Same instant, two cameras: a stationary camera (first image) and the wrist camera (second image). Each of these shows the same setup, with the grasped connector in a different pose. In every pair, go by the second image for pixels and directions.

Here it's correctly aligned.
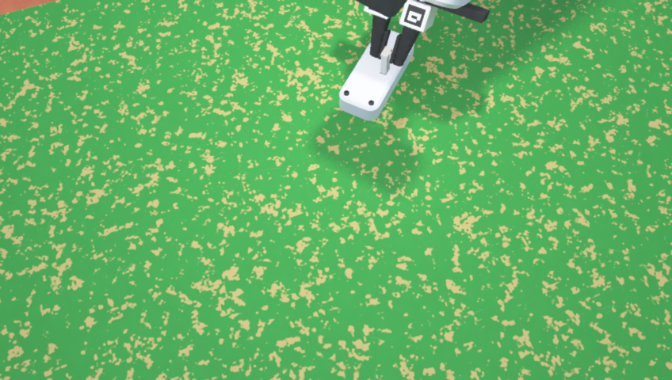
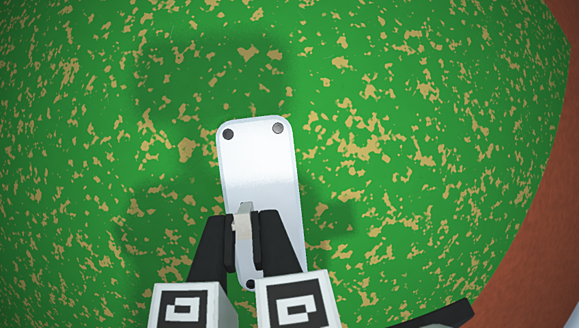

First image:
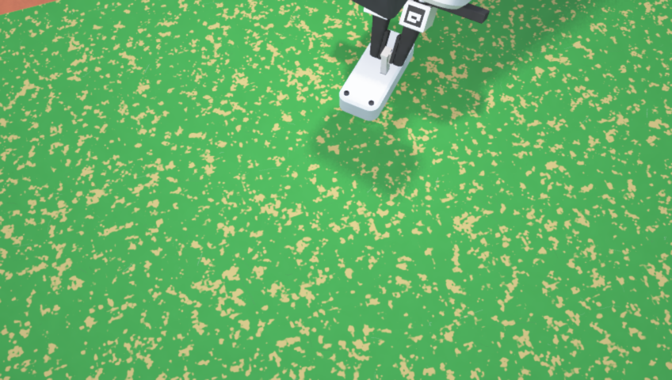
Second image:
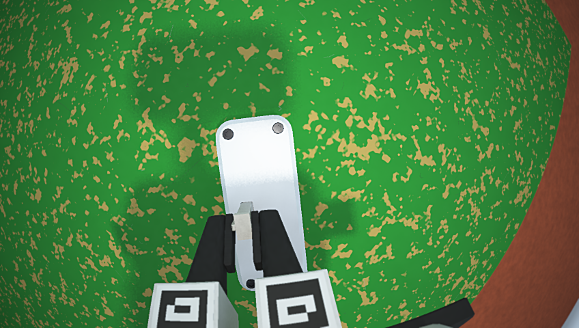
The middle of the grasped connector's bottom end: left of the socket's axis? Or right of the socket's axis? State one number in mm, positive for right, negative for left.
0
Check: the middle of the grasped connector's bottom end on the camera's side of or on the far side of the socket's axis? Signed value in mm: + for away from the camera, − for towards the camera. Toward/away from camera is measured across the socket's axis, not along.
0
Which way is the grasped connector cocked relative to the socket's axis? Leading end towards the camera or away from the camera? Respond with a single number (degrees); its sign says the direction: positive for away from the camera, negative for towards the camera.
0
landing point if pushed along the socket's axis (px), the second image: (247, 210)

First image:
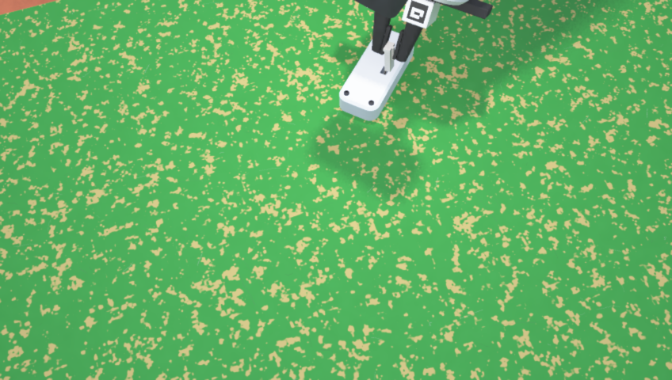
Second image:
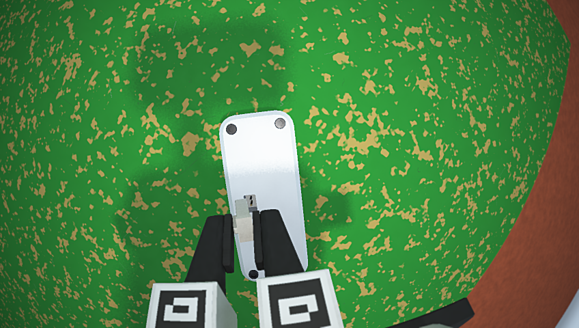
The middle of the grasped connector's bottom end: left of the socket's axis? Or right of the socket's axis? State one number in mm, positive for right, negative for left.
-3
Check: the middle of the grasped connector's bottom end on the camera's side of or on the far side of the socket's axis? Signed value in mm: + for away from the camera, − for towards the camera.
1
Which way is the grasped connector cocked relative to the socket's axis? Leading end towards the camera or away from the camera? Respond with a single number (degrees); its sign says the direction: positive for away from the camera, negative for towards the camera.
-3
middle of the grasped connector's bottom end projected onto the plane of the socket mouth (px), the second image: (242, 204)

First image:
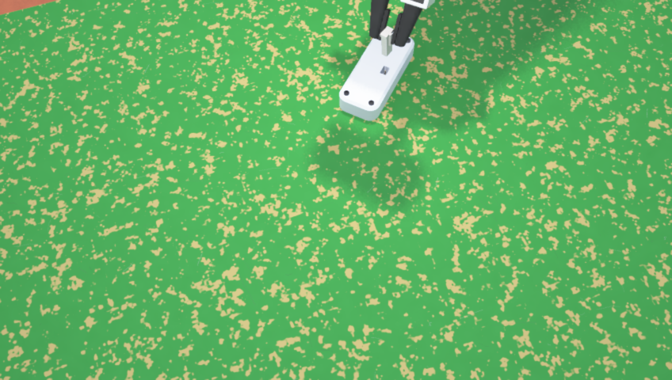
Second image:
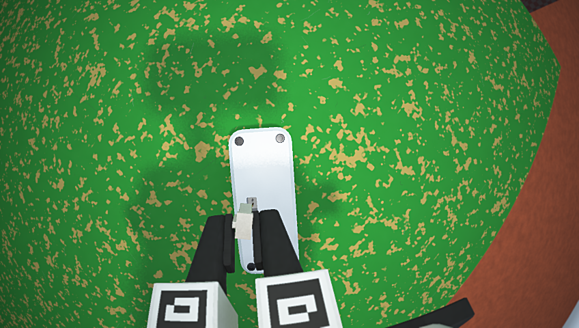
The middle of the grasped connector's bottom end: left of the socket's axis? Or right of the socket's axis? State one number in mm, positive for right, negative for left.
-1
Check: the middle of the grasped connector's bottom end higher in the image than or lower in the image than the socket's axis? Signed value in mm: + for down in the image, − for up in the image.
-2
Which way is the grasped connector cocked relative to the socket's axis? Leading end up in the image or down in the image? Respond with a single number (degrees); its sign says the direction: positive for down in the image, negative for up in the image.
1
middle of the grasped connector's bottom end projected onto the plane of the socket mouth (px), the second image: (248, 200)
